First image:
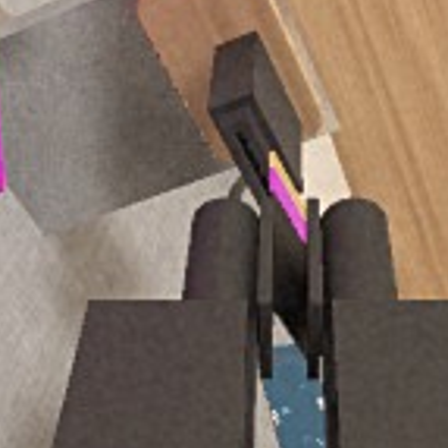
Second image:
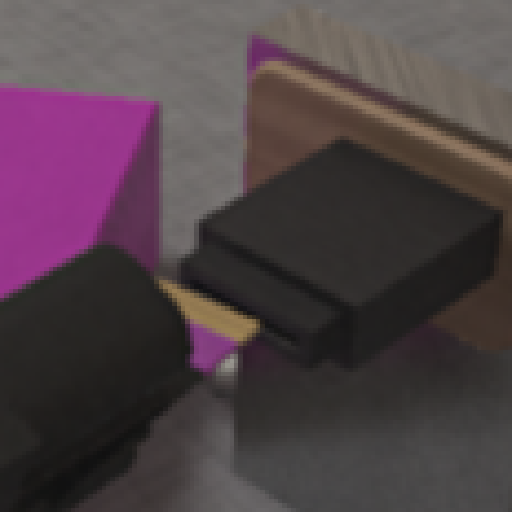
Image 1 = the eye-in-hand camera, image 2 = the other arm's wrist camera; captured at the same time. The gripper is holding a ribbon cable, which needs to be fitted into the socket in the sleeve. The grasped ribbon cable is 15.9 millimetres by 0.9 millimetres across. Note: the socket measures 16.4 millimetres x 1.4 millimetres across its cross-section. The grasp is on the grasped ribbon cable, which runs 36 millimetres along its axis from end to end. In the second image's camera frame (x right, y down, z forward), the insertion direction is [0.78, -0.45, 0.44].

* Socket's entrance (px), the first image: (255, 167)
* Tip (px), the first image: (288, 182)
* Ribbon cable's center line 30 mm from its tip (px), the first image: (291, 309)
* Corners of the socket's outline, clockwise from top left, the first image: (234, 134), (241, 132), (276, 199), (269, 201)
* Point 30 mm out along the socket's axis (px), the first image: (250, 269)
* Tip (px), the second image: (201, 300)
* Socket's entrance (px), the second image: (242, 313)
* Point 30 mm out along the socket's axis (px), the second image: (55, 431)
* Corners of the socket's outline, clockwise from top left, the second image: (191, 280), (296, 339), (296, 348), (191, 289)
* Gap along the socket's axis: 7.8 mm
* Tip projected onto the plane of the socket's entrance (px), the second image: (249, 271)
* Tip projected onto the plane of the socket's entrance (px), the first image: (288, 159)
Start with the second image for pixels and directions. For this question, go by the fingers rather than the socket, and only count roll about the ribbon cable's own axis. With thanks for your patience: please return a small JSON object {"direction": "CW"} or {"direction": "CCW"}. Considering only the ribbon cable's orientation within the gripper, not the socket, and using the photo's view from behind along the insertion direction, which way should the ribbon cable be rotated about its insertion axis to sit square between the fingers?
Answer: {"direction": "CW"}
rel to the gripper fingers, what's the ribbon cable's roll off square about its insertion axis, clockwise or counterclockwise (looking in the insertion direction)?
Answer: counterclockwise
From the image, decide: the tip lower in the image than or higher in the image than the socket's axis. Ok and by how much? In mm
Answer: Higher, 3.8 mm
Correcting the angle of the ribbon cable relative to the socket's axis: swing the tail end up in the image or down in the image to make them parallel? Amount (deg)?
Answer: Up, 7°
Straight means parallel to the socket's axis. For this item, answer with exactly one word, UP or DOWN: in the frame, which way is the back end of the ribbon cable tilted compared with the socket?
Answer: DOWN
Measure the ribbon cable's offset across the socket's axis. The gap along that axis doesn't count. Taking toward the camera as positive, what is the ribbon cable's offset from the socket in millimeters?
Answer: 5.4 mm
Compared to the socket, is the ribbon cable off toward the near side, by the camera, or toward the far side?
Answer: Toward the near side, 5.4 mm.
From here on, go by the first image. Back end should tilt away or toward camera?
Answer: toward
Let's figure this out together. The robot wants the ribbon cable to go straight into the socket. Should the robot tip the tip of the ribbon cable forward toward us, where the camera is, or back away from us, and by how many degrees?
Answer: Back away from us, 7 degrees.
